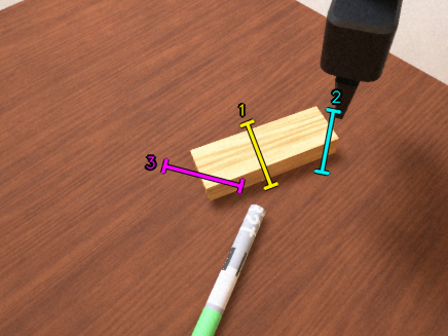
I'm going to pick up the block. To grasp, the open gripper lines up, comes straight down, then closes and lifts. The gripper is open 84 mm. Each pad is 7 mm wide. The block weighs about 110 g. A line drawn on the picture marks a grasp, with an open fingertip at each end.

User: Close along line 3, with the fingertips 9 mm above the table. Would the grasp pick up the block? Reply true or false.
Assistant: false
